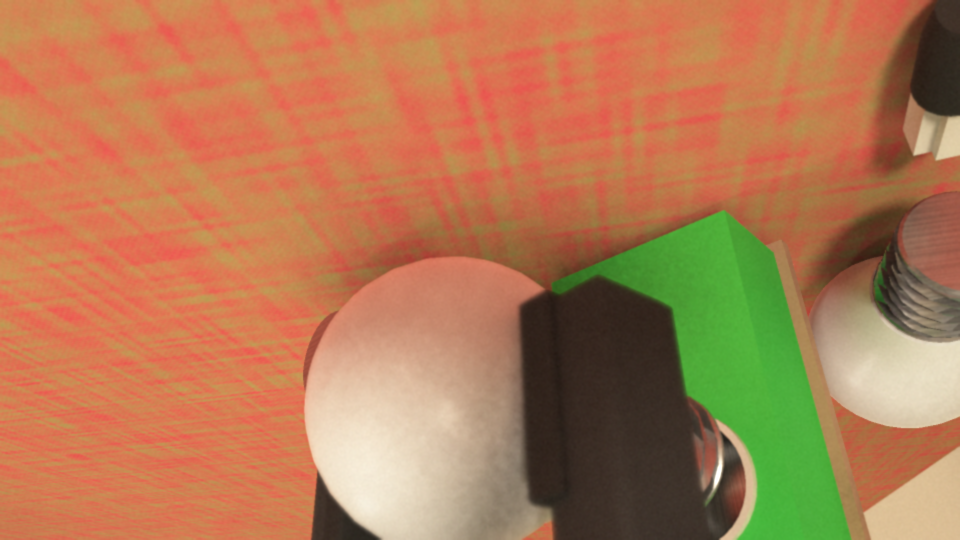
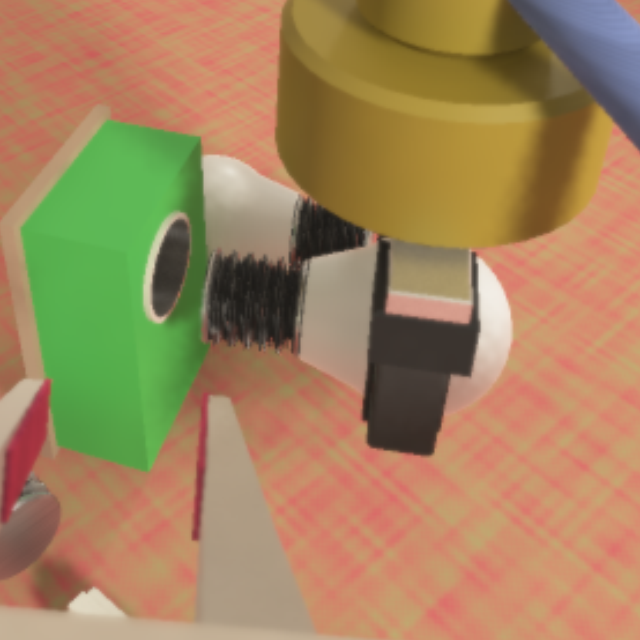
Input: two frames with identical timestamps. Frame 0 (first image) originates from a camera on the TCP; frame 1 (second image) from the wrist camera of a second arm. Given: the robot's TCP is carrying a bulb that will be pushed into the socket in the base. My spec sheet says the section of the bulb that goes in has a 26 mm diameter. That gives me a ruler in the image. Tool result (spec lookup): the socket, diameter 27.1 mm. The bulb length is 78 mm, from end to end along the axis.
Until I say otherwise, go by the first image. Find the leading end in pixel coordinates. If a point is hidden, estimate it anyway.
(672, 457)

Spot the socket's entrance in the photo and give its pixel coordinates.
(684, 482)

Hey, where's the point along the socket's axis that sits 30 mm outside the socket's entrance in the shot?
(607, 460)

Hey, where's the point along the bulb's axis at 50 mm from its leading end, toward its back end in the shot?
(477, 407)

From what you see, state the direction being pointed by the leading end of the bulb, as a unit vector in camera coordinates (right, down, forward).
[0.78, 0.30, 0.55]

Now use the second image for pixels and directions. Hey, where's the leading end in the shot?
(208, 294)

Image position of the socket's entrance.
(171, 267)

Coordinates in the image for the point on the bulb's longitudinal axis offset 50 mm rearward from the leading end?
(398, 321)

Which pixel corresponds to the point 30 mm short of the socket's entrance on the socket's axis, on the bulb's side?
(277, 291)

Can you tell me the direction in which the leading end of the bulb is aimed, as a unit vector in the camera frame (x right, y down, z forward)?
[-0.98, -0.10, 0.15]

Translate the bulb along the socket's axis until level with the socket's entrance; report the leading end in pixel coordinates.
(165, 284)

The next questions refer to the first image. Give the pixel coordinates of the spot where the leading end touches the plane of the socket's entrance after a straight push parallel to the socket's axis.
(700, 466)

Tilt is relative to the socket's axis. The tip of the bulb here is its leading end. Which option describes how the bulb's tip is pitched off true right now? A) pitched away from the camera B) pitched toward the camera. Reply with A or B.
B

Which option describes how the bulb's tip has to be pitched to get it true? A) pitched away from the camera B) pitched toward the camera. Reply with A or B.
A

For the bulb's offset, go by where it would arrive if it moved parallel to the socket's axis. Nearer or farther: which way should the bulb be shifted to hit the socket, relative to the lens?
Farther

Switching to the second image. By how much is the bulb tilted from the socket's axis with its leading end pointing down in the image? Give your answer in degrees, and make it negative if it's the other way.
5

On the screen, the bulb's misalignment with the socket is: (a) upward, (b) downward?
(b) downward

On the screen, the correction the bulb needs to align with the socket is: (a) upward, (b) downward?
(a) upward
